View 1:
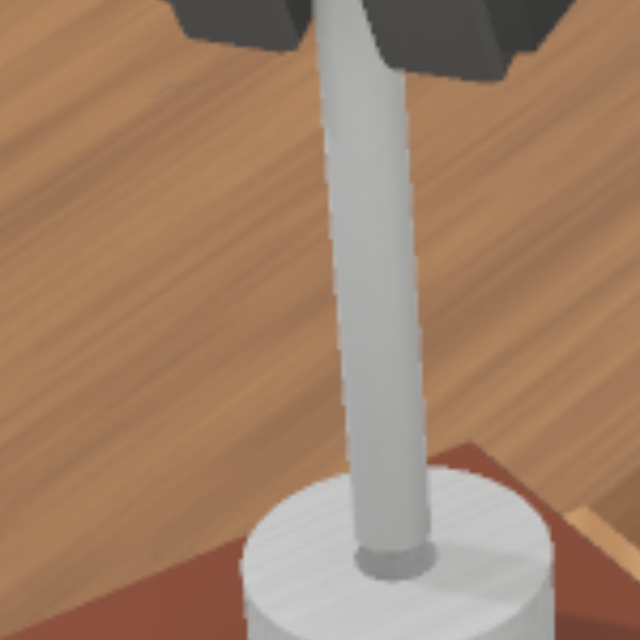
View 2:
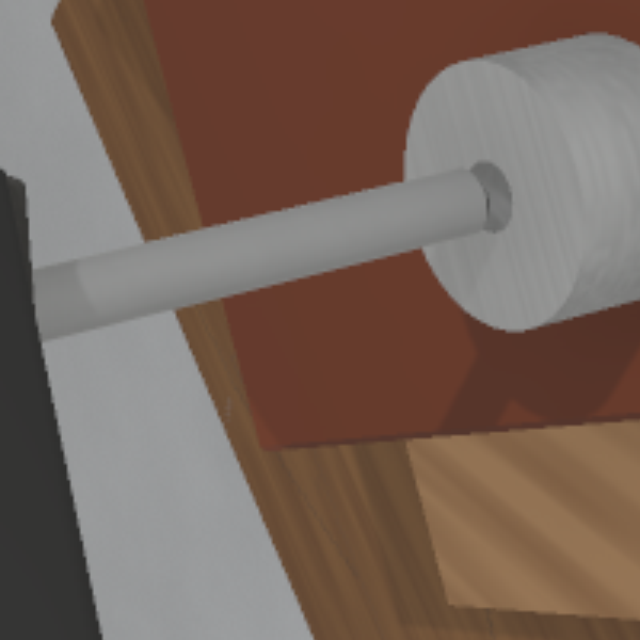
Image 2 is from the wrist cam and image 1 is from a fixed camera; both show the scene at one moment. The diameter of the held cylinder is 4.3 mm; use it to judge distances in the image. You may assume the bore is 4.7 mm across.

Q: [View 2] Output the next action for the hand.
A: It's lined up and straight, so slide it straight in.
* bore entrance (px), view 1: [396, 556]
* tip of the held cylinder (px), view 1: [393, 540]
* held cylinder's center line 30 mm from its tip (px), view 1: [361, 68]
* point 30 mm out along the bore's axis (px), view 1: [363, 86]
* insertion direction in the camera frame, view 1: [0.09, 0.74, 0.66]
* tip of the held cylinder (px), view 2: [474, 199]
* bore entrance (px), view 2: [488, 197]
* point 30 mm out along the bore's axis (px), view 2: [61, 300]
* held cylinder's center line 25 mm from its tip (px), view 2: [121, 285]
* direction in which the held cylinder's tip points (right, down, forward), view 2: [0.93, -0.23, 0.27]
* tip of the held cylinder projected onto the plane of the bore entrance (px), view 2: [489, 195]
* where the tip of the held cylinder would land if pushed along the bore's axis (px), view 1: [394, 556]

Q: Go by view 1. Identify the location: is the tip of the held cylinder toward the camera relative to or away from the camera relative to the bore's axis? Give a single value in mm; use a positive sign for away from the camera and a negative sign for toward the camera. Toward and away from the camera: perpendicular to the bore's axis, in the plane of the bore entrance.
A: 0

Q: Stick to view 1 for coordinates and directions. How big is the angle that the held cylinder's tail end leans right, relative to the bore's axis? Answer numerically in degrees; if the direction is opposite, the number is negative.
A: 0

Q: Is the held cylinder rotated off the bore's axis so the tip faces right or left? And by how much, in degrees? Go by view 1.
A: 0°
